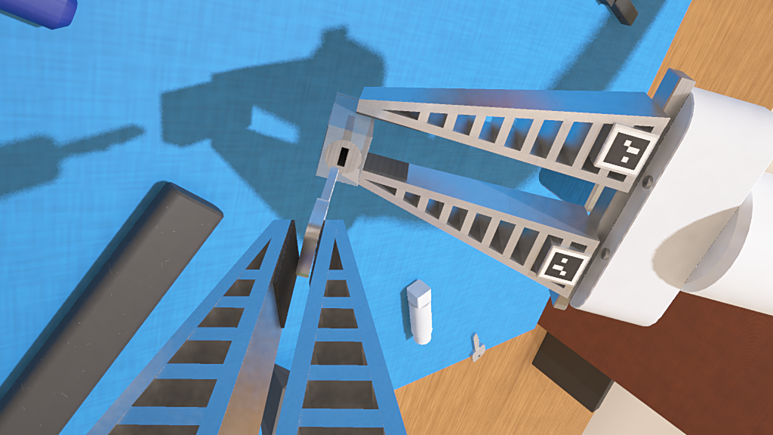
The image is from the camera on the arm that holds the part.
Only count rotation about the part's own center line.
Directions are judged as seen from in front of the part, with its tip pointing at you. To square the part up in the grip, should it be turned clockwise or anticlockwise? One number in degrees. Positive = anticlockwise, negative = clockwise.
-16.3
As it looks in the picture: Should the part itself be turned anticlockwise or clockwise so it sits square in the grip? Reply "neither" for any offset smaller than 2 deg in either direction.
Anticlockwise
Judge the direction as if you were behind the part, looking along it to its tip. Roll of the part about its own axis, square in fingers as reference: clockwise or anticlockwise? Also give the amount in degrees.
16.3 deg clockwise
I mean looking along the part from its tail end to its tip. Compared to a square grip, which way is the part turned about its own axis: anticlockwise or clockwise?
Clockwise
